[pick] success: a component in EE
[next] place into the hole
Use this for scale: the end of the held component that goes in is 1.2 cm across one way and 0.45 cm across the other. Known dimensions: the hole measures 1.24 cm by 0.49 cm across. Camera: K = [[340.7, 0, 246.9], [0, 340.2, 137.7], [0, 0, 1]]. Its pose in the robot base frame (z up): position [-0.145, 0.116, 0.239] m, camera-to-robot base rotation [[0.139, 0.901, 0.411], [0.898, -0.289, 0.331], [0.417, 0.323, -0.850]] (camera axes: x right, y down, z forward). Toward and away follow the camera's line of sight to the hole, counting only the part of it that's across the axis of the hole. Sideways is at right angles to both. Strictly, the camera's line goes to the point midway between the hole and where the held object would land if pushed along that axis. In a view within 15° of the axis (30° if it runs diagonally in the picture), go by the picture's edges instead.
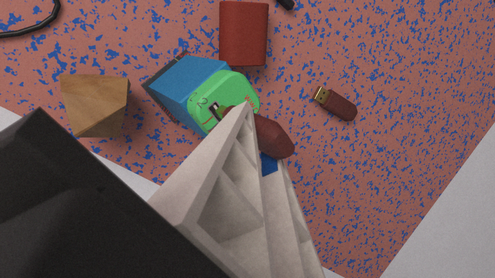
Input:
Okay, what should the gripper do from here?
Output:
It's lined up and straight, so push it straight in.
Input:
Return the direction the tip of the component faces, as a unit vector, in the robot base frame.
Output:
[0.04, -0.09, -1.00]
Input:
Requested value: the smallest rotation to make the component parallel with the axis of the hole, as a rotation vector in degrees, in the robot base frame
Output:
[0, 0, 0]
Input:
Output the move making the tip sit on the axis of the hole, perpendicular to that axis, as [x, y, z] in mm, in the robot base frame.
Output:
[0.1, -0.1, 0.0]
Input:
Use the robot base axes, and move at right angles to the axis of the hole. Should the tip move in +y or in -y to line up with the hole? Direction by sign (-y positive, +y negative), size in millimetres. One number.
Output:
0.1
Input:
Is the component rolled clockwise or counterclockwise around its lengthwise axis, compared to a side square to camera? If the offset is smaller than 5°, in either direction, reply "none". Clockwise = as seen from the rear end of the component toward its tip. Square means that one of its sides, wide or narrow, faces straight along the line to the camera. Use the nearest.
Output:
clockwise
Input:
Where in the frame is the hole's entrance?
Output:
(218, 113)
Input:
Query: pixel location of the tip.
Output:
(224, 116)
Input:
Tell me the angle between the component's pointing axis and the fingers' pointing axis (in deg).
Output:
35°
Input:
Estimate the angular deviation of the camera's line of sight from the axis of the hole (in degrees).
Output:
27°
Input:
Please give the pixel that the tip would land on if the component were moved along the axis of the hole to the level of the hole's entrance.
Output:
(219, 113)
